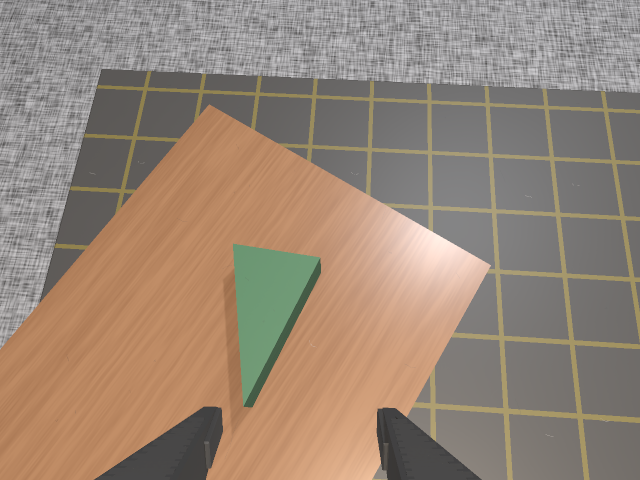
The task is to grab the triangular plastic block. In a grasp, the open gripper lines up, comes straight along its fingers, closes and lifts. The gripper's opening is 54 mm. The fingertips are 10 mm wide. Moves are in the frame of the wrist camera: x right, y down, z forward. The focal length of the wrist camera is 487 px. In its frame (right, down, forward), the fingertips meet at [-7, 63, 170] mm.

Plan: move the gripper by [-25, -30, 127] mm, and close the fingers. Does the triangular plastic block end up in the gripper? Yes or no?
Yes
